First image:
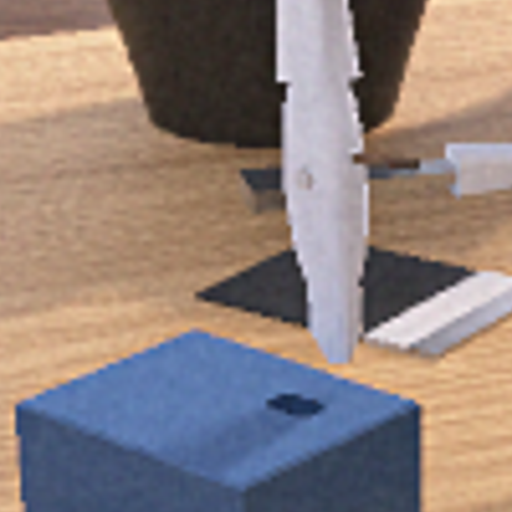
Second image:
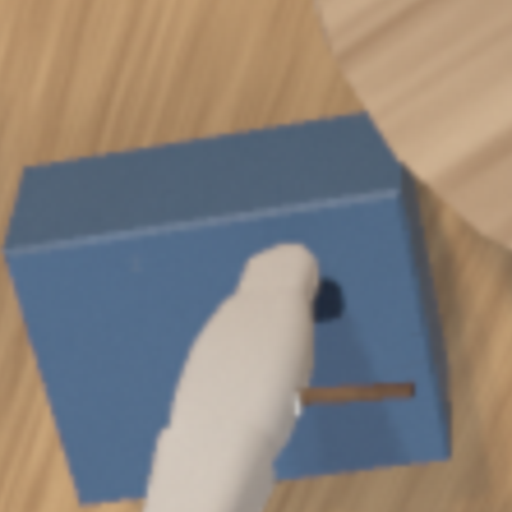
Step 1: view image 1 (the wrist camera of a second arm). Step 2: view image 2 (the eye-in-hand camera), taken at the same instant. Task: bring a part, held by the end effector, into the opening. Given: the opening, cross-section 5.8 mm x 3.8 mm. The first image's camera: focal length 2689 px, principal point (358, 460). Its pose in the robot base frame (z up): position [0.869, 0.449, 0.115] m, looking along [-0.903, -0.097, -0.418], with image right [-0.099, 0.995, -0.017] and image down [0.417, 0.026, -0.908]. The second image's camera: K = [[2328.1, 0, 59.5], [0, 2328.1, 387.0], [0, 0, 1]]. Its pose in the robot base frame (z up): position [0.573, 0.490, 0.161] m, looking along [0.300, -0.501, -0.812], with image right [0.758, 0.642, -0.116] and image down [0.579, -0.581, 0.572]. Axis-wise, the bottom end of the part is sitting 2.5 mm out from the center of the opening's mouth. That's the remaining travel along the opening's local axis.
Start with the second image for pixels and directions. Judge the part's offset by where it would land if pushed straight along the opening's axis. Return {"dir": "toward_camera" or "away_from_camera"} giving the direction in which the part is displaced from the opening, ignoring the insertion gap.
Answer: {"dir": "toward_camera"}

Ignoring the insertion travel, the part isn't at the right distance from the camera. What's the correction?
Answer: Move it farther from the camera.

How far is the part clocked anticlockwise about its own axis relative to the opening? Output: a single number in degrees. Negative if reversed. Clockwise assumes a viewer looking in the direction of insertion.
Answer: 0

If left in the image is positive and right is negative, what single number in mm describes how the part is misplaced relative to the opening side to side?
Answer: +1.3 mm

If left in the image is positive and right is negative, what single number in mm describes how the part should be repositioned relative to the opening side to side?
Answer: -1.3 mm

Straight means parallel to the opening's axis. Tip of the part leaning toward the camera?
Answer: No

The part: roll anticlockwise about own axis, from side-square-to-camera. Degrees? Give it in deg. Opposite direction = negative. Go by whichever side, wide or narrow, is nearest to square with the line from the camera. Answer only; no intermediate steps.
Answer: 27

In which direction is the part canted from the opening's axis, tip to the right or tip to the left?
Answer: Right

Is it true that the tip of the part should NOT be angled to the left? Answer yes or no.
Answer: no

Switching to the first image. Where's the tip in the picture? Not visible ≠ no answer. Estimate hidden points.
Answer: (338, 362)

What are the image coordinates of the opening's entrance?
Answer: (296, 405)

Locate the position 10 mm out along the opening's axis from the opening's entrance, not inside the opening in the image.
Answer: (293, 307)

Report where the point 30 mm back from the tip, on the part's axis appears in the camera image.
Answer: (316, 52)

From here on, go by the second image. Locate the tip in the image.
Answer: (290, 252)

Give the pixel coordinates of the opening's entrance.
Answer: (305, 303)

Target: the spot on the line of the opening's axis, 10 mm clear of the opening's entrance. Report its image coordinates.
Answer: (300, 378)

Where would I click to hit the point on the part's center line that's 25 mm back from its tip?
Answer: (224, 440)

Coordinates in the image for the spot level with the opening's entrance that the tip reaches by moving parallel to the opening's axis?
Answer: (291, 234)

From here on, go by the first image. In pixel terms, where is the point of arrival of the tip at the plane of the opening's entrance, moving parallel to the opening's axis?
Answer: (339, 385)

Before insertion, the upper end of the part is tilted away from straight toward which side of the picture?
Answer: Left

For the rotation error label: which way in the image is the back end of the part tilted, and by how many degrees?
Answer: Left, 3°

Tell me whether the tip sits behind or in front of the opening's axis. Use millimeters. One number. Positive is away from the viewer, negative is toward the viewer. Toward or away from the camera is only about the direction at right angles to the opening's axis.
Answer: 4.4

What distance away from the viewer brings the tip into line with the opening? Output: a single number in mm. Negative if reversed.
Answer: -4.4
